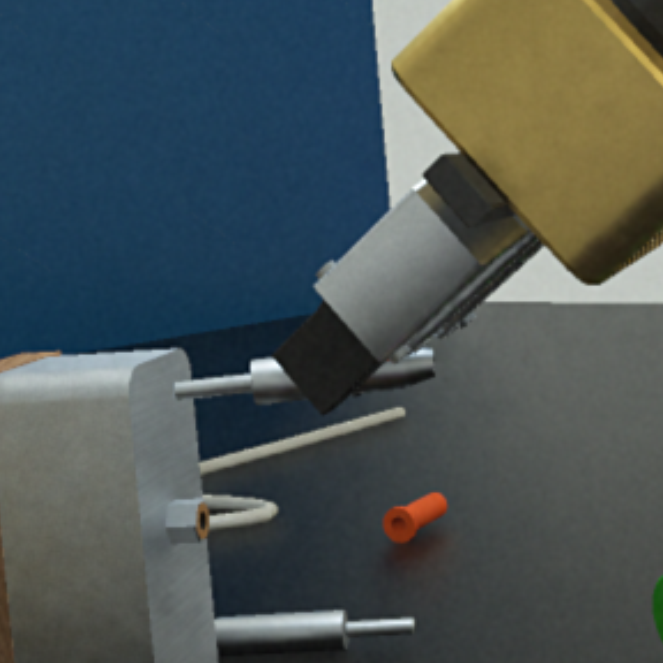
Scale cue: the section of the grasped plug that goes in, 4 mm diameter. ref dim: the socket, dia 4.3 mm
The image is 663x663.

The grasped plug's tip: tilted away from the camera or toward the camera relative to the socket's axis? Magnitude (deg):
Toward, 11 degrees
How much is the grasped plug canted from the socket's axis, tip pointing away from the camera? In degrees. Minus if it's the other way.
-11
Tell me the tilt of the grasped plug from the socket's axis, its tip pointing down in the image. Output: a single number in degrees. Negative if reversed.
4
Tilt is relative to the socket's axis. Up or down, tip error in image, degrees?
Down 4°
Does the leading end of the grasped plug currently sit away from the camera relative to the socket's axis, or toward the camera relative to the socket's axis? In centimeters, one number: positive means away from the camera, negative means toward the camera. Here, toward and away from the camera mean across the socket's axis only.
-1.7
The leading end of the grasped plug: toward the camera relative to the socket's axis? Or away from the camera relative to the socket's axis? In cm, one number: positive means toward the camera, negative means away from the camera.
1.7
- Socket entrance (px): (202, 520)
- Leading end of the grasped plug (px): (173, 391)
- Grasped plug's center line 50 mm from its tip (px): (398, 366)
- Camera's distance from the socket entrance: 36.7 cm
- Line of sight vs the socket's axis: 70 degrees
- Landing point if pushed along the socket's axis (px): (171, 391)
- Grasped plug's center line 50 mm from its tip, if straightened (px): (394, 379)
